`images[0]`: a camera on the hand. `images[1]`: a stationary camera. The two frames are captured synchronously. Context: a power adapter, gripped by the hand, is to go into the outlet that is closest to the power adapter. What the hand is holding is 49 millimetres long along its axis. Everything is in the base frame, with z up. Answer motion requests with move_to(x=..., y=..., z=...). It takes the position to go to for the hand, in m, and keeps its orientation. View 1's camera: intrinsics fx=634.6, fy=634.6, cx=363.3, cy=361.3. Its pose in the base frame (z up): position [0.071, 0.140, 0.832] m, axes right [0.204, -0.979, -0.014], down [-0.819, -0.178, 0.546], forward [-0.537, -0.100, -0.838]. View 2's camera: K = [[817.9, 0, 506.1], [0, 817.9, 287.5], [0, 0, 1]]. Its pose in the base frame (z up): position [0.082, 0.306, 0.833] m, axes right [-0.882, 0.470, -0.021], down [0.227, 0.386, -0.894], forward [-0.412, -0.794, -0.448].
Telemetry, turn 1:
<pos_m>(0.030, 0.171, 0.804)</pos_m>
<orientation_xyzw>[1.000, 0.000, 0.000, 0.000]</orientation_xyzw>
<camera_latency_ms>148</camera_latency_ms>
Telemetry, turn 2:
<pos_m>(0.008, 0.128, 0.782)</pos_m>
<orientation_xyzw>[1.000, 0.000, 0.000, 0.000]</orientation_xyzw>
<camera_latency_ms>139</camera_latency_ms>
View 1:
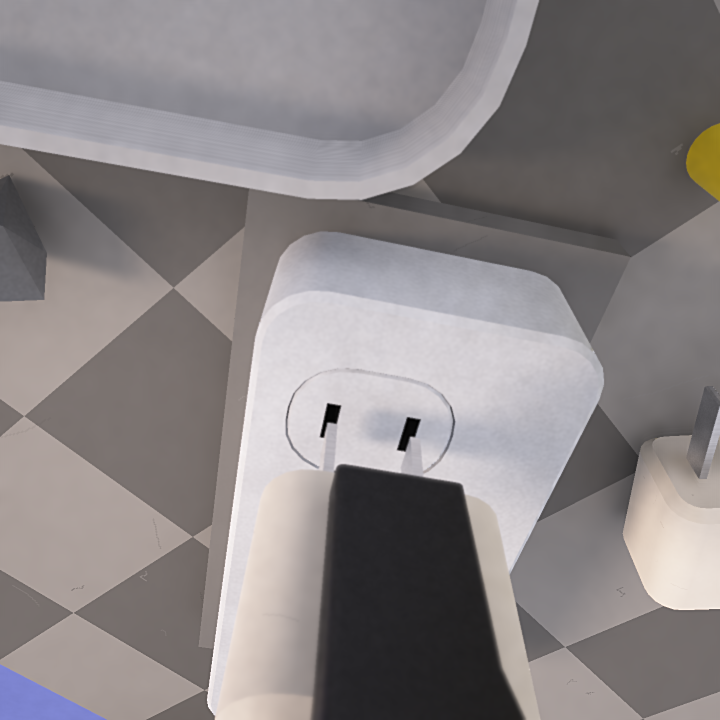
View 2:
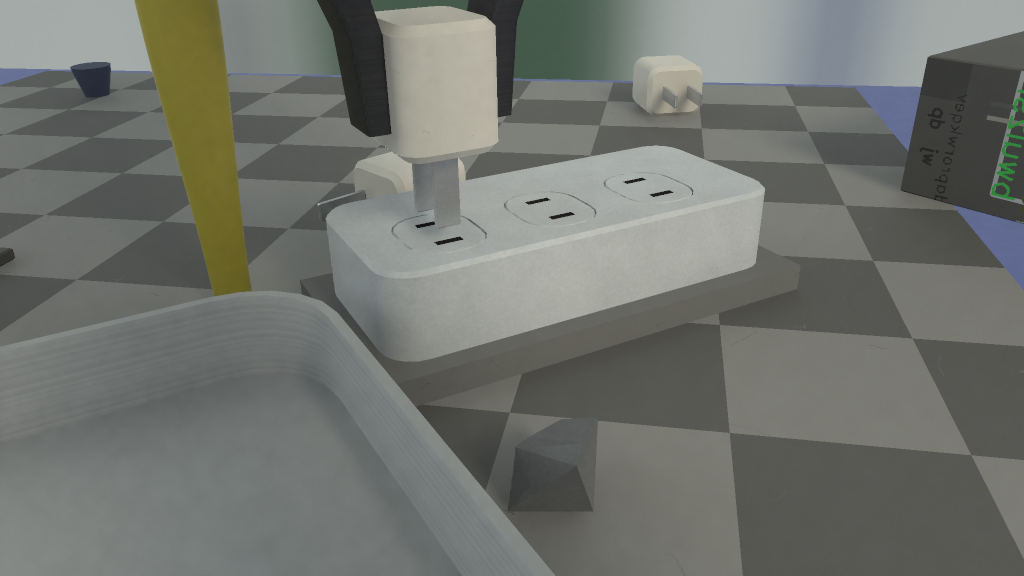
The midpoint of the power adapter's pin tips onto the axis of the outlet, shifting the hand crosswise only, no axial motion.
move_to(x=0.008, y=0.128, z=0.782)

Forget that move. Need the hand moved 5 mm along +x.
move_to(x=0.013, y=0.128, z=0.782)

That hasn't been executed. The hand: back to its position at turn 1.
move_to(x=0.030, y=0.171, z=0.804)
